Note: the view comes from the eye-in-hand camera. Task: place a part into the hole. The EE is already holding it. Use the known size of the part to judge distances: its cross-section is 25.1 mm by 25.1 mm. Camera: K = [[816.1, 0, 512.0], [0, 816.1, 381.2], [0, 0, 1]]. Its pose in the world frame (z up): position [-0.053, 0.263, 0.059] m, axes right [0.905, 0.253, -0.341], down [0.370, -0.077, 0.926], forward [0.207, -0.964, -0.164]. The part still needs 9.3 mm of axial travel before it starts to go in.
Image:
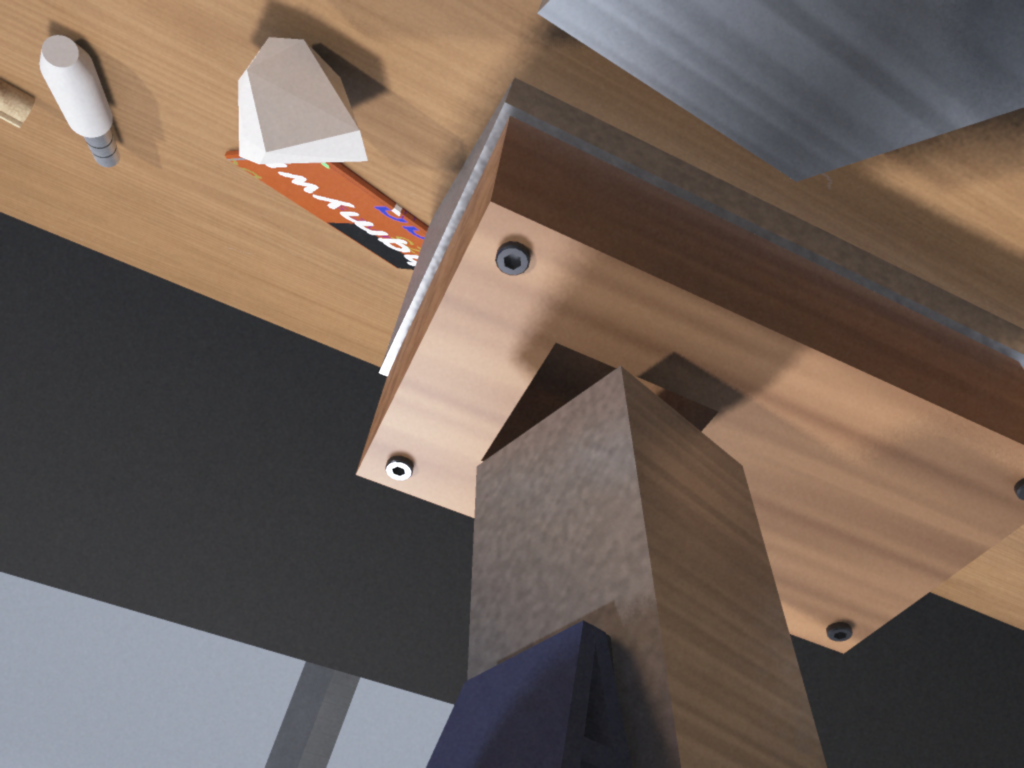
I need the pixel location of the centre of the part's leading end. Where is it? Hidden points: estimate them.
(609, 466)

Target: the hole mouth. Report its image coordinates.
(594, 437)

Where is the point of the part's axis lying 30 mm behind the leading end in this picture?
(634, 676)

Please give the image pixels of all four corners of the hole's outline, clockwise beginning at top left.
(555, 342), (718, 411), (627, 516), (480, 460)

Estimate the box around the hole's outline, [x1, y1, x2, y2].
[480, 342, 718, 516]

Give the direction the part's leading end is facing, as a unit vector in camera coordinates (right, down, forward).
[0.00, -0.67, 0.74]

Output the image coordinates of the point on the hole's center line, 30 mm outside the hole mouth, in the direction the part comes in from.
(592, 613)

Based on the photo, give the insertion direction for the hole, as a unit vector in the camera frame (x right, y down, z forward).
[0.08, -0.64, 0.77]

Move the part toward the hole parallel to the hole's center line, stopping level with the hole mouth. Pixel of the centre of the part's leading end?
(609, 419)

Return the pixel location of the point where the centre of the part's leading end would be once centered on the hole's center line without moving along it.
(594, 483)

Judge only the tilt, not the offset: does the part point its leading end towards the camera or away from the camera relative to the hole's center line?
Towards

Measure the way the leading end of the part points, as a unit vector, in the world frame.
[-0.09, -0.66, -0.74]

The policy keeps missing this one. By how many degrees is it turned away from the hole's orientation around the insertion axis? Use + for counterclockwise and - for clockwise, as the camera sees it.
-20°

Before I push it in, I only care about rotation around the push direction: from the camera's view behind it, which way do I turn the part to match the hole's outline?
Counterclockwise

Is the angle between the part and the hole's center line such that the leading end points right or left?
Left

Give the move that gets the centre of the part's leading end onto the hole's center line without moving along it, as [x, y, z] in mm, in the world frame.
[-0.1, -3.0, 2.7]

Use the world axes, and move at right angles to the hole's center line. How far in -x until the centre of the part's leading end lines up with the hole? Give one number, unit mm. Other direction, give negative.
+0.1

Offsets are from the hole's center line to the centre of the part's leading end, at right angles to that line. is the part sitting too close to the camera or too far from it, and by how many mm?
too close to the camera, 3.5 mm

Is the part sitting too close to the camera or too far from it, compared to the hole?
Too close

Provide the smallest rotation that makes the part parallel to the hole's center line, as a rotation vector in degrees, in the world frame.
[0, -4, 4]
